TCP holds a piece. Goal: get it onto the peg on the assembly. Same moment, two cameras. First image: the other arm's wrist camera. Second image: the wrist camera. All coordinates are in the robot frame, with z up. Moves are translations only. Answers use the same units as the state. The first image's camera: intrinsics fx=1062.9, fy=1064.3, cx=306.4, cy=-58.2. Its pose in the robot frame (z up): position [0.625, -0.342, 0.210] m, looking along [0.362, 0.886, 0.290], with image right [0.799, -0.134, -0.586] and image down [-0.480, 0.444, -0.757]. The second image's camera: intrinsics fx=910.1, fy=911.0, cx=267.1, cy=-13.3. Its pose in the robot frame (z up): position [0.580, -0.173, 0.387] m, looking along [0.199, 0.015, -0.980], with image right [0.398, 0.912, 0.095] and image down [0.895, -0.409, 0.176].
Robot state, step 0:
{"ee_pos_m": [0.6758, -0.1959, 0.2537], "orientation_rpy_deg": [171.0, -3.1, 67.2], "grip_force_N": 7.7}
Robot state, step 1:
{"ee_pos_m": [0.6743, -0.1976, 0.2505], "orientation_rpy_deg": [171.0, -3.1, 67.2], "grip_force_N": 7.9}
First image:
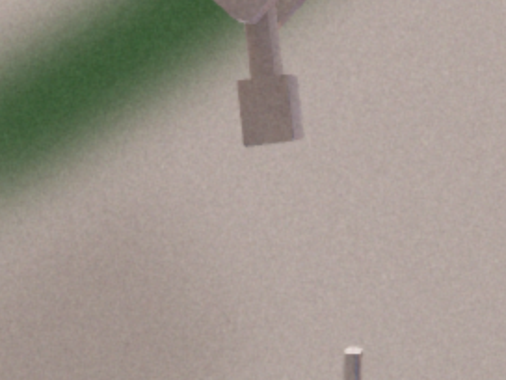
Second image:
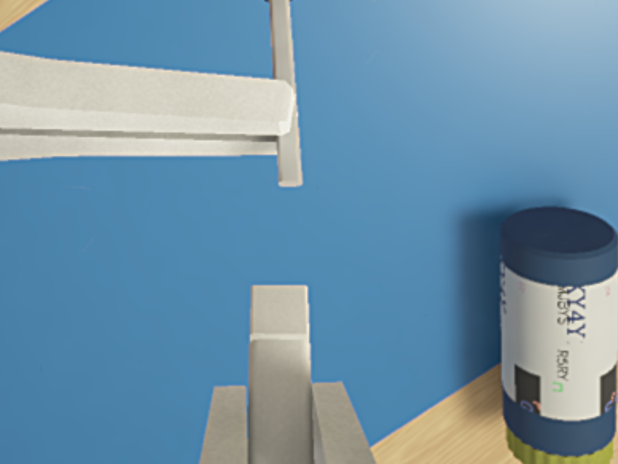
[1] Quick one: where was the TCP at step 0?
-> [0.6758, -0.1959, 0.2537]

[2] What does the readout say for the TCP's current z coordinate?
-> 0.2505 m

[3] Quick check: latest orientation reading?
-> [171.0, -3.1, 67.2]

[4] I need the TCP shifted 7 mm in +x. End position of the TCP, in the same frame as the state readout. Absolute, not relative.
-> [0.6813, -0.1976, 0.2505]

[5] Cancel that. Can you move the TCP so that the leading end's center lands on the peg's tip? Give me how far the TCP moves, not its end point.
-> [-0.0060, 0.0088, -0.0295]
